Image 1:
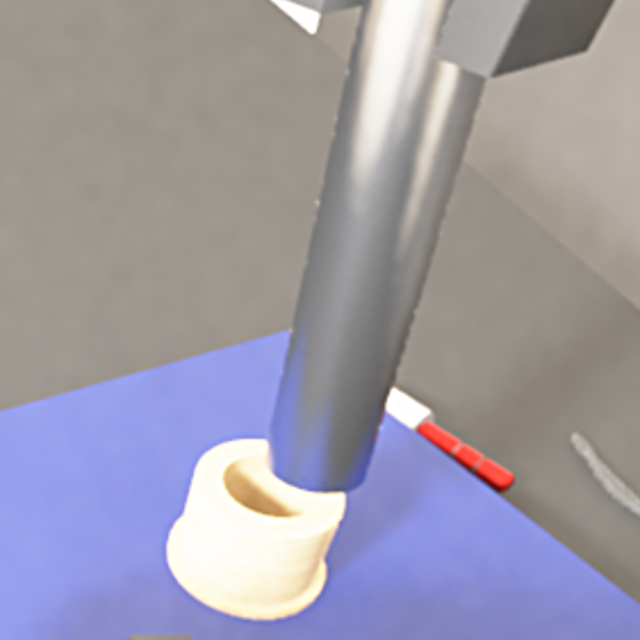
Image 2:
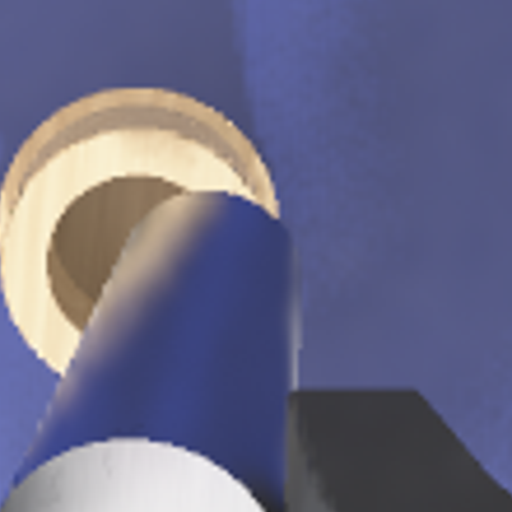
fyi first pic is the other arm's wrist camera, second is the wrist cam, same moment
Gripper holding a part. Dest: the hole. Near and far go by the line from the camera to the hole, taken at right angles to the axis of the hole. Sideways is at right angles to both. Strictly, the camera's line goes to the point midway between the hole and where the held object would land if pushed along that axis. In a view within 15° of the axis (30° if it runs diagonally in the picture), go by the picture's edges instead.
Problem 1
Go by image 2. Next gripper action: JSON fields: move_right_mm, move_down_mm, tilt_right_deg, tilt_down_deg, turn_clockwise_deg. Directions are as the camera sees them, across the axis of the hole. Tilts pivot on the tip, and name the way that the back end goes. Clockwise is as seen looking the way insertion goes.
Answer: {"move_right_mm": -8.4, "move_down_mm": 0.6, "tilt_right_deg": 5, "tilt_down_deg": -1, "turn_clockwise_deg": 0}
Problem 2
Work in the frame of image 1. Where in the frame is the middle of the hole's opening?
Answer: [269, 485]
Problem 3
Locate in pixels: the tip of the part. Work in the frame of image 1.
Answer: [314, 464]
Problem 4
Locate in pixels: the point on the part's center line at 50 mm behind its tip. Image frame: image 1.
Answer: [371, 242]
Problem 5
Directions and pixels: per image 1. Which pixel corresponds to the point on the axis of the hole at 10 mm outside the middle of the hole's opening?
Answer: [281, 452]
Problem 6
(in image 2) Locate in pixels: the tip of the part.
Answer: [210, 281]
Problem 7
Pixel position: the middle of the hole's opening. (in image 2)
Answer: [137, 264]
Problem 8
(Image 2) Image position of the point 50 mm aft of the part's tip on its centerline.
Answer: [179, 400]
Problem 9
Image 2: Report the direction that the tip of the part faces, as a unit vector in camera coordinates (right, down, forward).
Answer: [0.09, -0.16, 0.98]
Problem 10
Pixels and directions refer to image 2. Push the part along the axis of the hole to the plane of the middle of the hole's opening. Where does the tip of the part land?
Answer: [206, 259]
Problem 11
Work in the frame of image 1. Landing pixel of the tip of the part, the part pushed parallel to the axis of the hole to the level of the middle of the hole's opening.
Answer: [298, 506]
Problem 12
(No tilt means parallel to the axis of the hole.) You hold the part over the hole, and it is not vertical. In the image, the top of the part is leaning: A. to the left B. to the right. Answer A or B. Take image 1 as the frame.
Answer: A
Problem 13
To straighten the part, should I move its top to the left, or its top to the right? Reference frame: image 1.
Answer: Top to the right
